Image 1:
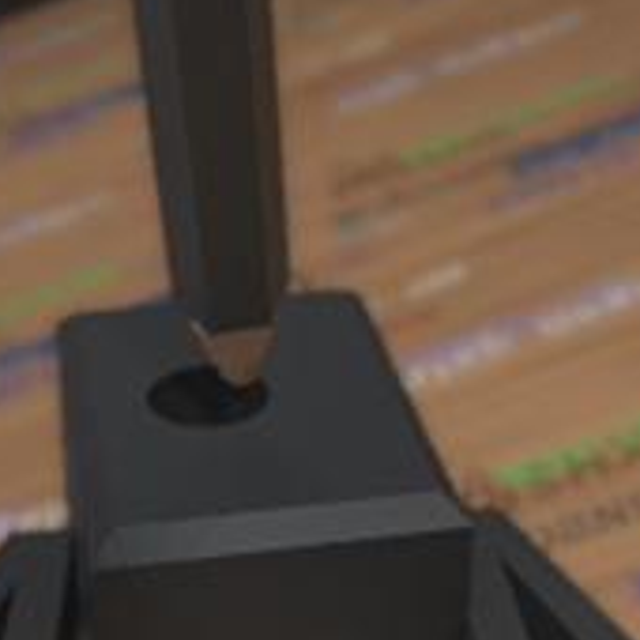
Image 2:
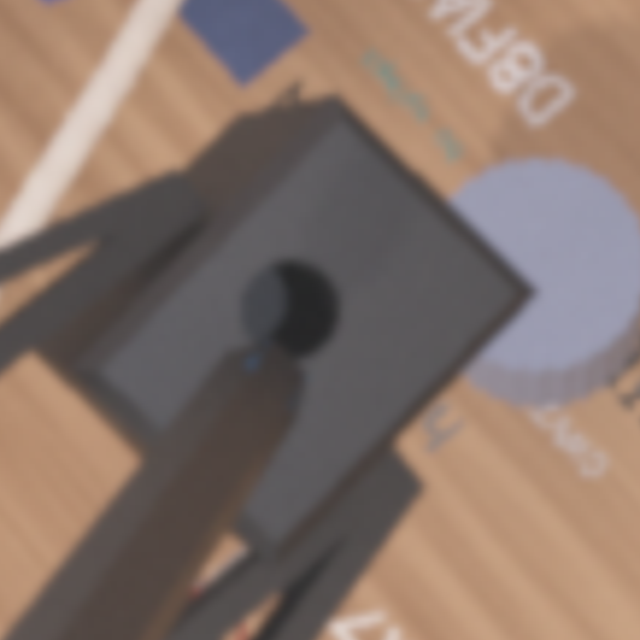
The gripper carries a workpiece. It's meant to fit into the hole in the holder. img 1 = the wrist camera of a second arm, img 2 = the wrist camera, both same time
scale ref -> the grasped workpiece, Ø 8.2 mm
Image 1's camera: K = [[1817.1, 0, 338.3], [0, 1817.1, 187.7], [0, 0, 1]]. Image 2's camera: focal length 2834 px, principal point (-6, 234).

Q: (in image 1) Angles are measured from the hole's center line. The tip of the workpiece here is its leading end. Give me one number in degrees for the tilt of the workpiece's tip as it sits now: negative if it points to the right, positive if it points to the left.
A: -3°
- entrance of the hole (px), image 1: (208, 395)
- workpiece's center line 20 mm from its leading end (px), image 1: (222, 197)
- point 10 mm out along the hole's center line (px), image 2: (310, 314)
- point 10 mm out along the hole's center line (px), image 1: (205, 273)
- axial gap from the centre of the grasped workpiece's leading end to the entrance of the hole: 1.8 mm
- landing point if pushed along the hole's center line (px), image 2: (277, 356)
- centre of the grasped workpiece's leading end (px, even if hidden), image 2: (280, 357)
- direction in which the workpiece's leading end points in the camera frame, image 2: [0.24, -0.17, 0.95]

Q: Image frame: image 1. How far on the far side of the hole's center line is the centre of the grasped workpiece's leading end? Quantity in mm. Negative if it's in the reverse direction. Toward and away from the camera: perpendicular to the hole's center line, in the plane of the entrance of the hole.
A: -3.4
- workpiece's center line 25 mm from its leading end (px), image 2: (234, 424)
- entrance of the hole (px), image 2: (290, 310)
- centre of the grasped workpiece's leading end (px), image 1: (242, 396)
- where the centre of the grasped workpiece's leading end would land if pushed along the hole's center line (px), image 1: (243, 418)

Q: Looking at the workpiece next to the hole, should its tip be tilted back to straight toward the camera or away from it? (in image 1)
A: Its tip should be tilted back toward the camera.
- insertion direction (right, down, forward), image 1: [-0.01, 0.91, 0.41]

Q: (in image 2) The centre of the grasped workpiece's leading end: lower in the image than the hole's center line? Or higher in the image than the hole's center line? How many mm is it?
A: 4.1 mm lower

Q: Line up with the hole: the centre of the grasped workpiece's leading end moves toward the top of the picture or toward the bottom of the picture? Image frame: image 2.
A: up
